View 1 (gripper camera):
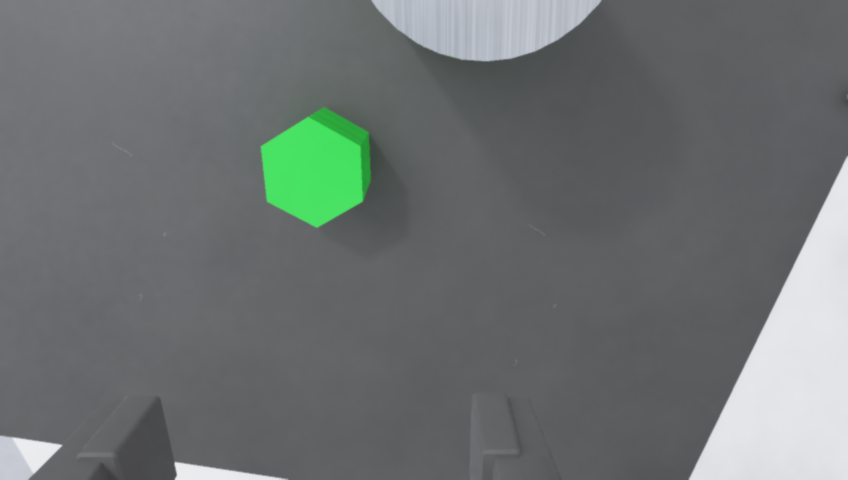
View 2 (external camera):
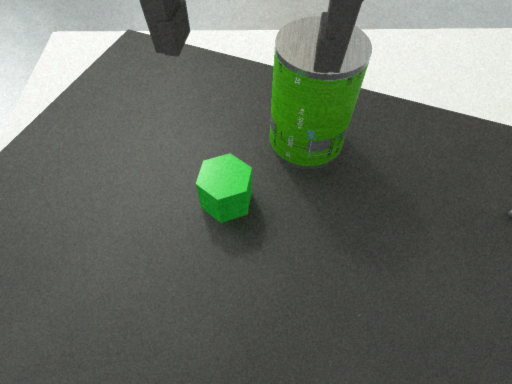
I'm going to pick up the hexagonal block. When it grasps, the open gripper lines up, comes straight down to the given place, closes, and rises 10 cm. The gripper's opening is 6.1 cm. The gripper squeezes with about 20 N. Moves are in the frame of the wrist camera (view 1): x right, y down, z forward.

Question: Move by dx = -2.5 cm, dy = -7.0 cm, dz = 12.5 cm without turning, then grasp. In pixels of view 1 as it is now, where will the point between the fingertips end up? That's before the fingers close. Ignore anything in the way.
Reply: (319, 170)

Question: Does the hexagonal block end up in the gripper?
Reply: Yes.

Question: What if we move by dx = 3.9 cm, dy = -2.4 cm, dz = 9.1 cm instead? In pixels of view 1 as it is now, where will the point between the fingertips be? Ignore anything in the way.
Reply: (471, 282)

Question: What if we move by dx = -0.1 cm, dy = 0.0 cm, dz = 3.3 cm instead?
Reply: (340, 389)

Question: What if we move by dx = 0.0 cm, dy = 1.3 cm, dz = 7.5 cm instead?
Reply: (363, 392)
